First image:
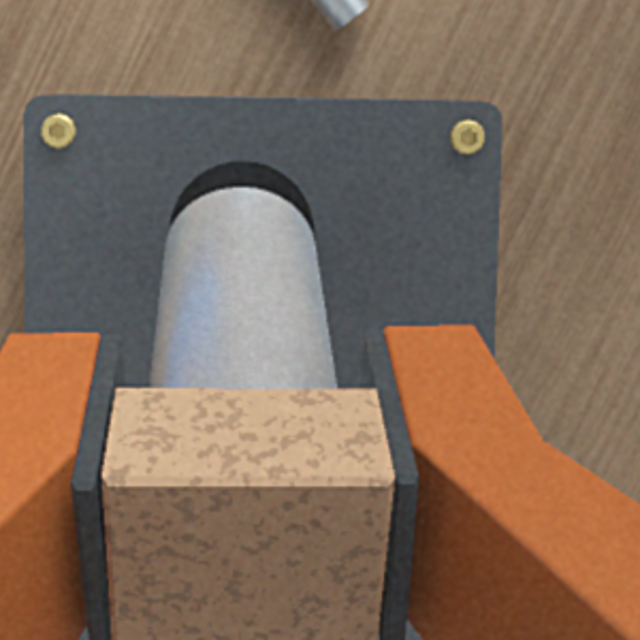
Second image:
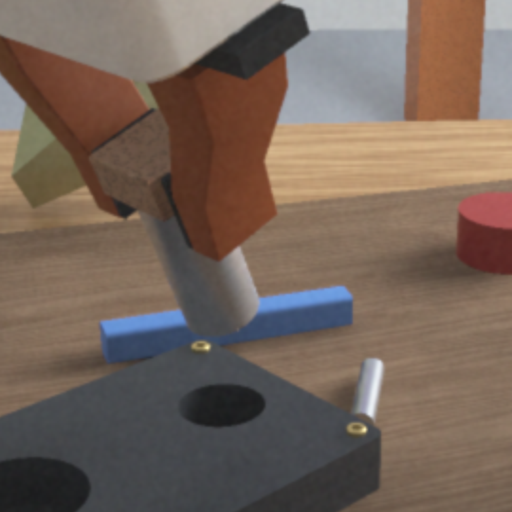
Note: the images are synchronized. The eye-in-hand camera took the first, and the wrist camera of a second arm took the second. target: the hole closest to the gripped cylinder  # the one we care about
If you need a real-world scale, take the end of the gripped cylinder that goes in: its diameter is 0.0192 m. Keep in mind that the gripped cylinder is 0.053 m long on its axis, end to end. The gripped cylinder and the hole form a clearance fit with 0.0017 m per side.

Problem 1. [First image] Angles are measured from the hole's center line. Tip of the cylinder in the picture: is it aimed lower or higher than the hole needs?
higher
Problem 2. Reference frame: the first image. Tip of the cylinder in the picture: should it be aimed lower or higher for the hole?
lower
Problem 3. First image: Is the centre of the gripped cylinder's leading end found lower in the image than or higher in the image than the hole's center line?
Higher
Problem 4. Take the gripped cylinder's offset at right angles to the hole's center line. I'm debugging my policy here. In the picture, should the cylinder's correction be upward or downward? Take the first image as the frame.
Downward
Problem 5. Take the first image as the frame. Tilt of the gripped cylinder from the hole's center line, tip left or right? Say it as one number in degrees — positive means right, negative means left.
-1
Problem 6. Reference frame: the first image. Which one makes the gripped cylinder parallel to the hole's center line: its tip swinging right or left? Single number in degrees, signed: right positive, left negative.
1
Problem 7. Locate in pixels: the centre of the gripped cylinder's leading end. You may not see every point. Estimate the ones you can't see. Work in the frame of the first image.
(240, 251)
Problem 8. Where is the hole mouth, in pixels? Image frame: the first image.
(241, 233)
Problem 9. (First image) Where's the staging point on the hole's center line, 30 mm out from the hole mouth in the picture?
(240, 270)
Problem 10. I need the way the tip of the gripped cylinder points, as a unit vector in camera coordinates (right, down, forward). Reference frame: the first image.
[-0.01, -0.43, 0.90]
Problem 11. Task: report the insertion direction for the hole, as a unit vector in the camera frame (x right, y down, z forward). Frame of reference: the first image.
[0.00, -0.08, 1.00]
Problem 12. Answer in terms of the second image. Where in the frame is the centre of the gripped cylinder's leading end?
(223, 313)
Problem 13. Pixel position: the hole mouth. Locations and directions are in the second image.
(221, 404)
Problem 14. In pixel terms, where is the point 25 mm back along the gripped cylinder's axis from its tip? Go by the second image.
(192, 237)
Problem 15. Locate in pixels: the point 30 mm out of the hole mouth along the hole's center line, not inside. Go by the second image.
(217, 301)
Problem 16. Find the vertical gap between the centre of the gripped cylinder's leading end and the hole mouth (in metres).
0.026
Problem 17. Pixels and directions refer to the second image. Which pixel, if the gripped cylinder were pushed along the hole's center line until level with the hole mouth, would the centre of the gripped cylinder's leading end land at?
(226, 402)
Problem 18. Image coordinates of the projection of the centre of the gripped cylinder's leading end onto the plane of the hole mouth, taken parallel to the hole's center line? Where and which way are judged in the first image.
(241, 222)
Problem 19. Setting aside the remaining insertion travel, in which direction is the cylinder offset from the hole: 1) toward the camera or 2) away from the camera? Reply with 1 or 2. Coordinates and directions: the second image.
2
